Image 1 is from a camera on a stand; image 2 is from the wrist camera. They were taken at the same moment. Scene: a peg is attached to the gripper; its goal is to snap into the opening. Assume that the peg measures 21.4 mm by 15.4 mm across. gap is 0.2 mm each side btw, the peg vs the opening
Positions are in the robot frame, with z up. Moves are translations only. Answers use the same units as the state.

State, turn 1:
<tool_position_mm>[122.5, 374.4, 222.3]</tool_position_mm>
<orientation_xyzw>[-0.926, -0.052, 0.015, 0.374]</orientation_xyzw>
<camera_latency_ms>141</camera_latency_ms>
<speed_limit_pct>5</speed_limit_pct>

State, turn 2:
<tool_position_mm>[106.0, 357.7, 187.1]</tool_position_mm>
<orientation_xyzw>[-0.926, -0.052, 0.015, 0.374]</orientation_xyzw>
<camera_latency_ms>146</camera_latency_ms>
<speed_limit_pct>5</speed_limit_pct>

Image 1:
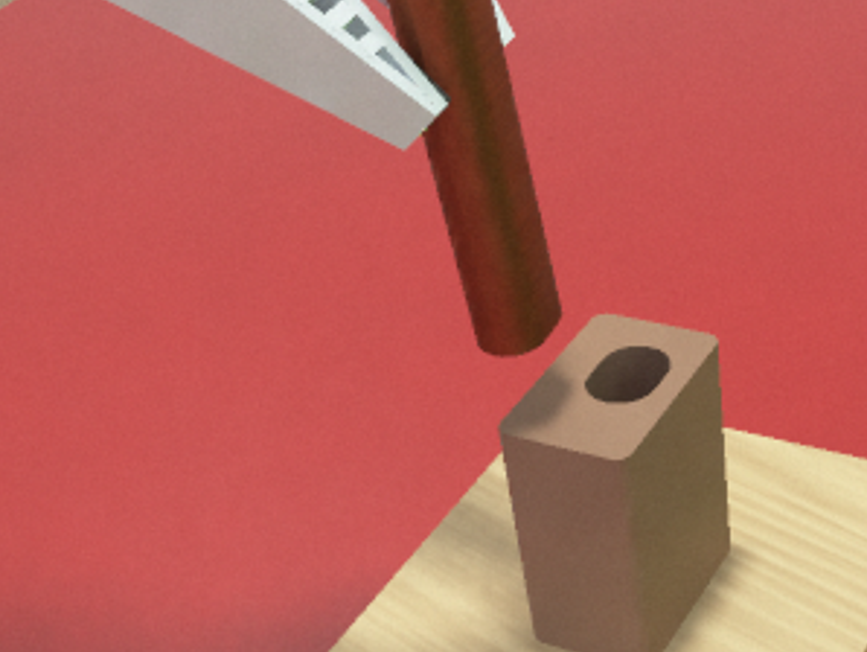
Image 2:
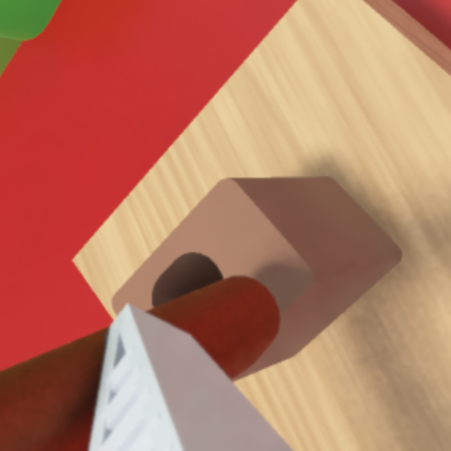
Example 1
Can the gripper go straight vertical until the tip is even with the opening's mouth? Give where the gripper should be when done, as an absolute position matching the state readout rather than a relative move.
[106.0, 357.7, 171.0]
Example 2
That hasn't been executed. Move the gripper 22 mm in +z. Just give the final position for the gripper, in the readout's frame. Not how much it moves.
[106.0, 357.7, 209.1]
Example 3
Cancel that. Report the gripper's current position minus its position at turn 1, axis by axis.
[-16.5, -16.7, -35.2]
